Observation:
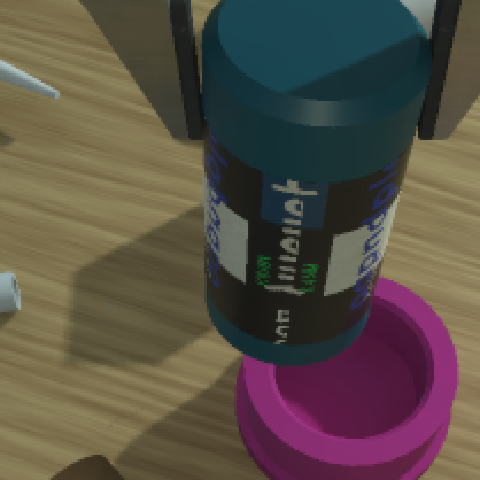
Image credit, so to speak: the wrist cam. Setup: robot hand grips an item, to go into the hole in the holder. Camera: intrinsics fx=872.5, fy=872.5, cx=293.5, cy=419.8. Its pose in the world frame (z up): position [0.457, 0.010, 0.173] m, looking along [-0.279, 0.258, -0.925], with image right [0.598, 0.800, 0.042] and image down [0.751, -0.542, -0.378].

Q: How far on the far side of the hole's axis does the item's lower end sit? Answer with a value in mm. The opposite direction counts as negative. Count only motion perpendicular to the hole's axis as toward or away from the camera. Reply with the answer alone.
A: 2
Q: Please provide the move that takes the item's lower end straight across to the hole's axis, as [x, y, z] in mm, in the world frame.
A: [10.6, 8.4, 0.0]
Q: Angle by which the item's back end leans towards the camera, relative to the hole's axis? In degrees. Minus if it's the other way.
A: -7
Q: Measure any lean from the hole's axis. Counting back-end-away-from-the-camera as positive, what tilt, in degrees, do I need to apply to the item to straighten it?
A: -7 degrees
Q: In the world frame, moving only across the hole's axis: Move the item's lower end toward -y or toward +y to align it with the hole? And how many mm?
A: +y, 8 mm
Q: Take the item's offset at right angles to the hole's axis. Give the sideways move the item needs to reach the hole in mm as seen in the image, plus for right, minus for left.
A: +13 mm
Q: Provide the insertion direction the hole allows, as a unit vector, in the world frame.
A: [0.00, 0.00, -1.00]
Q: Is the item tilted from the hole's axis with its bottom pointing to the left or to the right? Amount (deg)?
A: Left, 1°
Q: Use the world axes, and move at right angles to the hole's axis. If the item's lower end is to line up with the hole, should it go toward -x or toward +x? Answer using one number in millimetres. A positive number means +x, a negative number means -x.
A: 11
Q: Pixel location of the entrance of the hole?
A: (351, 364)
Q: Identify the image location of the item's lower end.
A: (287, 304)
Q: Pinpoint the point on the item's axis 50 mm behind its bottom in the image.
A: (315, 67)
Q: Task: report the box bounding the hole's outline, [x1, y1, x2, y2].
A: [273, 296, 428, 436]
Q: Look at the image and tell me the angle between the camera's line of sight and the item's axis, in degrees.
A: 37°
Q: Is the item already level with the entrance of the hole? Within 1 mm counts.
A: No
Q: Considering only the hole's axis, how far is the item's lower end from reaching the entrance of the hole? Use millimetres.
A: 17 mm
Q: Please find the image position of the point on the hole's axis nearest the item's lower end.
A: (361, 322)
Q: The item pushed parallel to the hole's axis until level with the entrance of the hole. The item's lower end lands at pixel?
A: (284, 346)
